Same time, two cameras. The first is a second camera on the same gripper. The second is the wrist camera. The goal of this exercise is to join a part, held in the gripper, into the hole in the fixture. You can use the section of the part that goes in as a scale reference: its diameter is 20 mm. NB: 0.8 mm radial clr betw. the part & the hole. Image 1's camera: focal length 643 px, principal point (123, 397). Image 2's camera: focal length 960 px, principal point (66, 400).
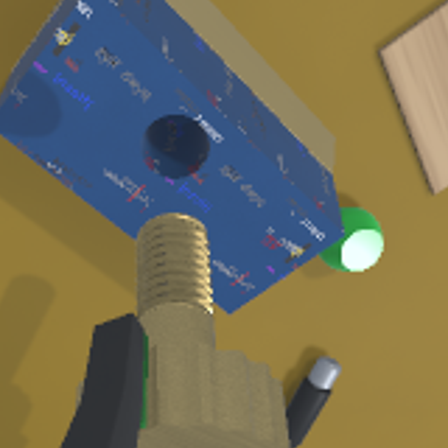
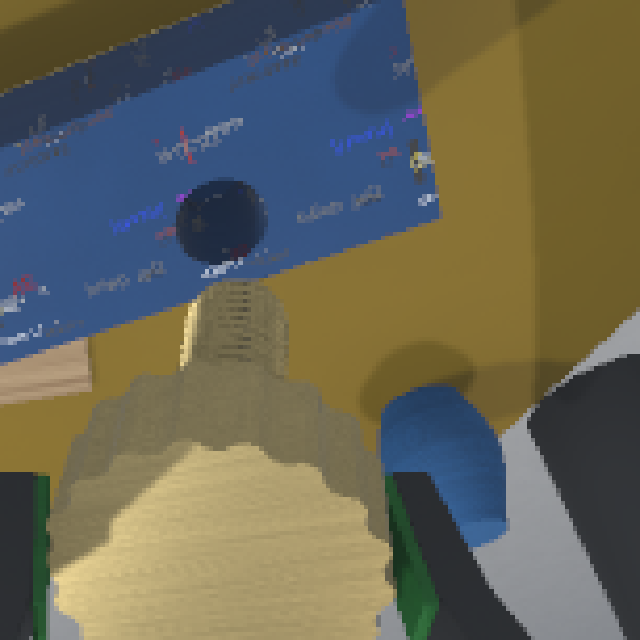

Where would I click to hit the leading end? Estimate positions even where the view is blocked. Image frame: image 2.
(237, 321)

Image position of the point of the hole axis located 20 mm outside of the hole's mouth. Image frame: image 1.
(172, 182)

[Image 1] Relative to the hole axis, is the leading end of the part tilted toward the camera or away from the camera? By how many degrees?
toward, 10 degrees

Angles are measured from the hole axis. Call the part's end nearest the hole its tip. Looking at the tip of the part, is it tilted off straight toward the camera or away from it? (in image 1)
Toward

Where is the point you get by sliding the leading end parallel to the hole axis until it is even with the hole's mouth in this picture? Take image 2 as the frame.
(210, 222)

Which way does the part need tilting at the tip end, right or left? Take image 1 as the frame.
Right

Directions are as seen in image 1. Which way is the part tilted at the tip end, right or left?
Left

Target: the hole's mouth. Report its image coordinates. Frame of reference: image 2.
(221, 223)

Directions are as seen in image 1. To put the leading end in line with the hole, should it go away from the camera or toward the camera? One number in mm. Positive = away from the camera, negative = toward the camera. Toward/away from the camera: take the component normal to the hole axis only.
-2.3

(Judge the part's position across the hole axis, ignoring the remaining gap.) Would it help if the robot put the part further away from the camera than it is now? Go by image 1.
No

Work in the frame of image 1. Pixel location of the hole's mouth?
(175, 147)

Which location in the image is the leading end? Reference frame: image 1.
(172, 237)

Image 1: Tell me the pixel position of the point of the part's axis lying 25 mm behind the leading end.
(174, 310)

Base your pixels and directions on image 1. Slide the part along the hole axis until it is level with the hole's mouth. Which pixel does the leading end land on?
(177, 154)

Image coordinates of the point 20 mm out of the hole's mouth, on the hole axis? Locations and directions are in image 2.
(233, 264)

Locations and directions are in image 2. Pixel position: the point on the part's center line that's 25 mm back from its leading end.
(230, 394)
